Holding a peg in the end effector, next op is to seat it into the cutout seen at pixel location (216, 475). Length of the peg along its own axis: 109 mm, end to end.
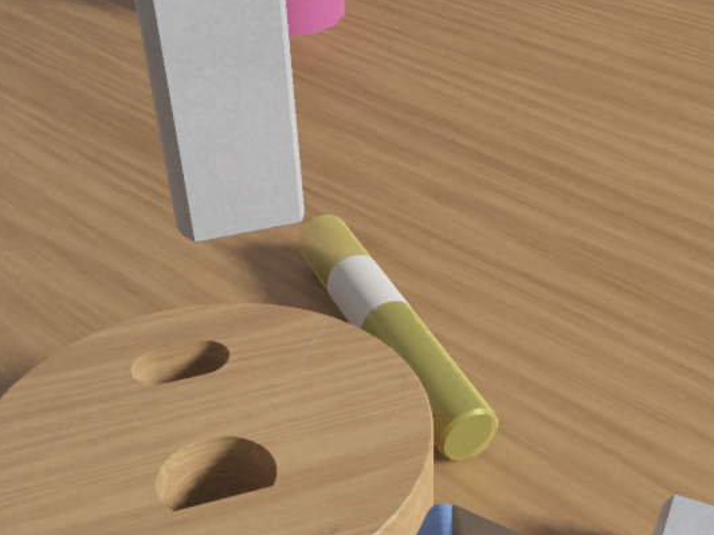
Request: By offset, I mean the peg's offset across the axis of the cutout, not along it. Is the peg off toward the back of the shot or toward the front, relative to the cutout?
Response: Toward the back
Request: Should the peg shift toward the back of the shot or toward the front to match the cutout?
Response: Toward the front
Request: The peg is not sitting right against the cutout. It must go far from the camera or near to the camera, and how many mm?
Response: Near to the camera, by 16 mm.
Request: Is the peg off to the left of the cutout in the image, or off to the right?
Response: It's off to the right.
